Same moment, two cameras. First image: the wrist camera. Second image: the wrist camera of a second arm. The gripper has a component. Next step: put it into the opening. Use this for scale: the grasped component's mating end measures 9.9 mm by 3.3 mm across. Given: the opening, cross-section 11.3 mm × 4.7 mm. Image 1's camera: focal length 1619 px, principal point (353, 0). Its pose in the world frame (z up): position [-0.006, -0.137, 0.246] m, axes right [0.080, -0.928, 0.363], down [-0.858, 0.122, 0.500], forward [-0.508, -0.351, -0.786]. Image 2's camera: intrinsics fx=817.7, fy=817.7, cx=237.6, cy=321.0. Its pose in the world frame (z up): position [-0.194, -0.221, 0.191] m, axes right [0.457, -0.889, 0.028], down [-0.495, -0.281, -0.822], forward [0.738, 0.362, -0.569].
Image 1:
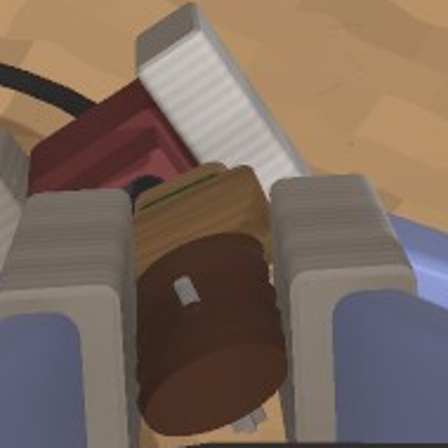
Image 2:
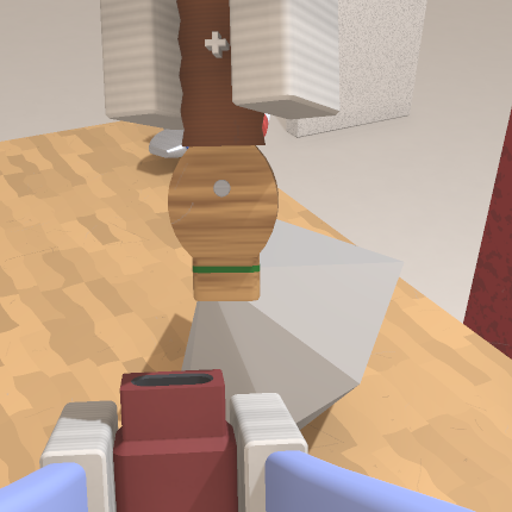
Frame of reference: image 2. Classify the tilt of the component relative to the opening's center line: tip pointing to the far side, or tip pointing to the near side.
near side
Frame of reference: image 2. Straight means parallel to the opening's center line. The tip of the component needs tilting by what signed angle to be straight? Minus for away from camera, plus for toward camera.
-2°
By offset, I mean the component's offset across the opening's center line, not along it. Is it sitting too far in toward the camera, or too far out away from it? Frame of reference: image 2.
Too far out away from it
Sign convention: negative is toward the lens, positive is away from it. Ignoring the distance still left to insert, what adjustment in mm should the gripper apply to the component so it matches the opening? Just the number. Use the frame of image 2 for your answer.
-2.9
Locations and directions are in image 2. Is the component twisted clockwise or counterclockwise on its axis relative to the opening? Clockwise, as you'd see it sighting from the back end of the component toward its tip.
clockwise
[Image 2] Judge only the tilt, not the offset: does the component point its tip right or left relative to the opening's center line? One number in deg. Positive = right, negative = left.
0
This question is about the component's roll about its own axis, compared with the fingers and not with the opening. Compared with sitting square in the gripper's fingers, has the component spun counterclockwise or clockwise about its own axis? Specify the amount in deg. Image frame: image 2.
22 degrees counterclockwise
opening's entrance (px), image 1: (121, 217)
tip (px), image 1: (182, 190)
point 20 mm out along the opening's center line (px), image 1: (128, 295)
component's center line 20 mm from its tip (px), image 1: (195, 265)
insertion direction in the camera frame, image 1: [-0.17, -0.24, 0.96]
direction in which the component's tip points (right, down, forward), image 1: [-0.16, -0.21, 0.96]
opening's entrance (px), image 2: (172, 379)
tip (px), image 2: (226, 299)
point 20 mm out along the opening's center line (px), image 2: (167, 245)
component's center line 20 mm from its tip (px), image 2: (223, 162)
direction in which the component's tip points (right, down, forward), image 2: [0.02, 0.98, 0.21]
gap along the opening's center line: 11.2 mm
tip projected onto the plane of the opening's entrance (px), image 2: (228, 371)
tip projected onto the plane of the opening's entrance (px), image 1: (174, 153)
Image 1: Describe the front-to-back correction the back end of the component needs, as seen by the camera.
Leaning away from the camera
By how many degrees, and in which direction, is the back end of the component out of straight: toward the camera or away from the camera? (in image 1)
2°, toward the camera
